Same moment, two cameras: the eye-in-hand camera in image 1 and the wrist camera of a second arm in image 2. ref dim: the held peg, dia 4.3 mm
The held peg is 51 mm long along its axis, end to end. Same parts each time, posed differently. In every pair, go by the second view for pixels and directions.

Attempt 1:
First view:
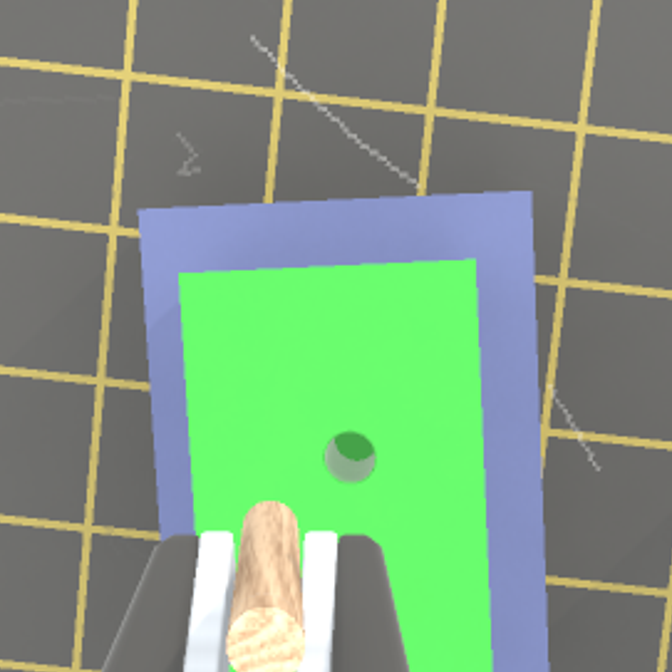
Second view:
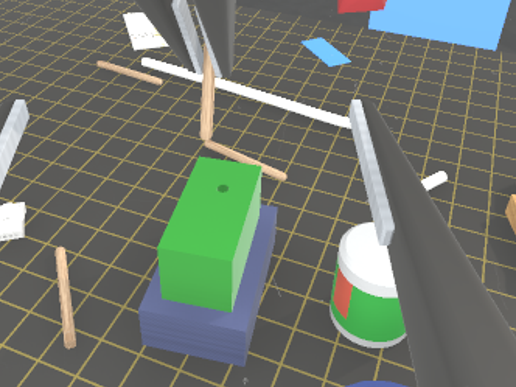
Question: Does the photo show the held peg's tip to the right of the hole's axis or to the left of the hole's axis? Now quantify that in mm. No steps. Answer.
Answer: left, 6.2 mm
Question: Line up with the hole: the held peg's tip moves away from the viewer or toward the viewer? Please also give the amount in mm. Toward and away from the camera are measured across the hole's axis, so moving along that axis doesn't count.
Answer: away, 1.3 mm
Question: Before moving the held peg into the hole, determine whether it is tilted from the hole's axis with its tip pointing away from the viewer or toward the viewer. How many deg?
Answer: away, 2 deg
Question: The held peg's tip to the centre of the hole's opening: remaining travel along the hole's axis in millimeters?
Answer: 24.2 mm

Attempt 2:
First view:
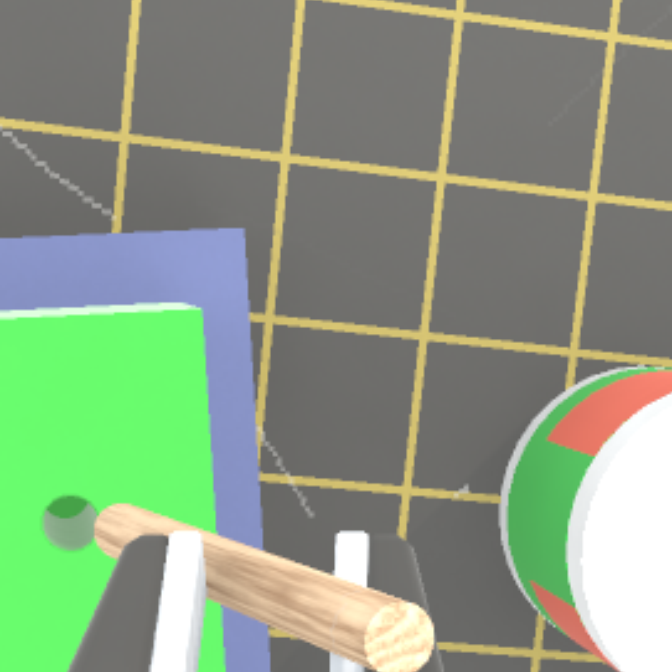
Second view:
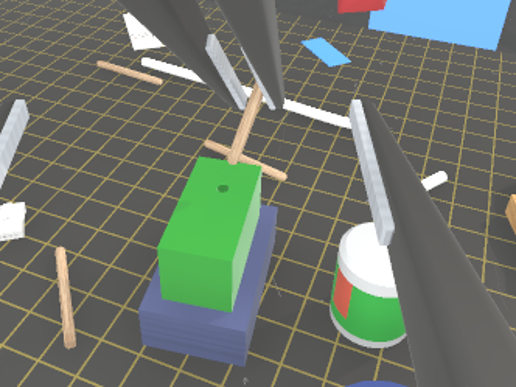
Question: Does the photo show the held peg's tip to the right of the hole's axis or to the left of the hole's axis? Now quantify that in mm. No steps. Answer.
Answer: right, 3.2 mm
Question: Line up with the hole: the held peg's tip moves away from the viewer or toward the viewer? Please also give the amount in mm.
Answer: toward, 0.2 mm
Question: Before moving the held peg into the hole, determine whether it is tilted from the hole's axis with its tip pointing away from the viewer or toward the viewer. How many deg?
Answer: away, 5 deg
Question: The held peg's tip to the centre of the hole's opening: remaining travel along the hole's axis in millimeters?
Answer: 12.1 mm
